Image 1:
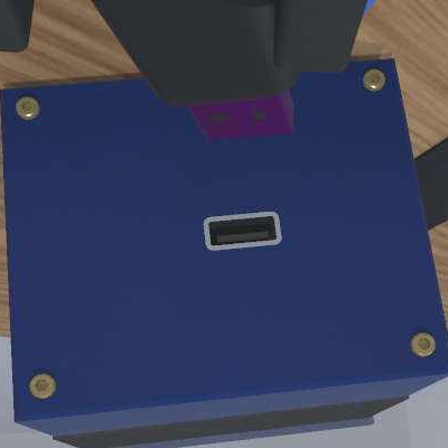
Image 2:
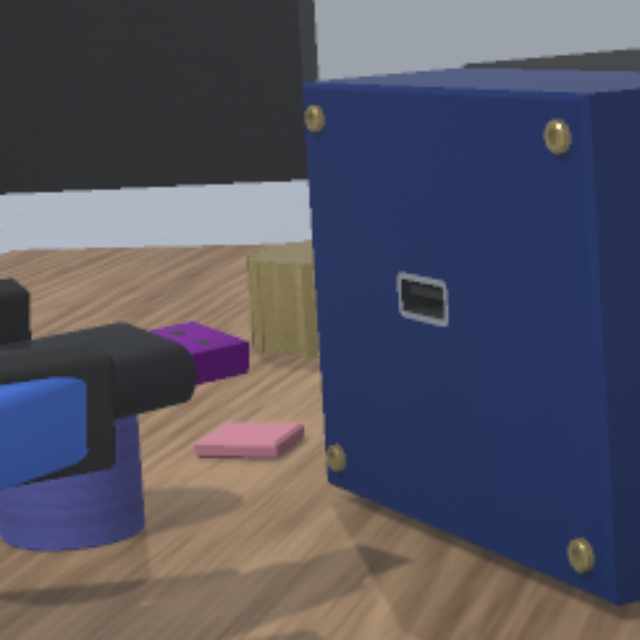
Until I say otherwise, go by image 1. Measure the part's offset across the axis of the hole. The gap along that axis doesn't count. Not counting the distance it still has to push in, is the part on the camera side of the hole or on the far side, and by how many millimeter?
On the far side, 2.3 mm.

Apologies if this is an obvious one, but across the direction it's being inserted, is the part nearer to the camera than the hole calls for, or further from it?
further

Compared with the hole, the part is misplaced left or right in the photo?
Left

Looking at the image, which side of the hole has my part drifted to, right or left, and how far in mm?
Left, 0.7 mm

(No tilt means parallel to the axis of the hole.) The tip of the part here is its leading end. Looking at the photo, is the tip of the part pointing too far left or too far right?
It's pointing too far right.

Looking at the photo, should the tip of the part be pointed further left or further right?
It should be pointed further left.

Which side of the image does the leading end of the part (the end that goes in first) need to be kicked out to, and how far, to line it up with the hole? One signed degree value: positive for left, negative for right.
17°

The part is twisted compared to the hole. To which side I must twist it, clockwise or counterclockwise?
Counterclockwise

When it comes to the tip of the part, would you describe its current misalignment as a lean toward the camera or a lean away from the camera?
Away

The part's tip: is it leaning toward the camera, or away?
away

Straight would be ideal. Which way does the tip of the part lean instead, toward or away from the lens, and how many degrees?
Away from the lens, 4°
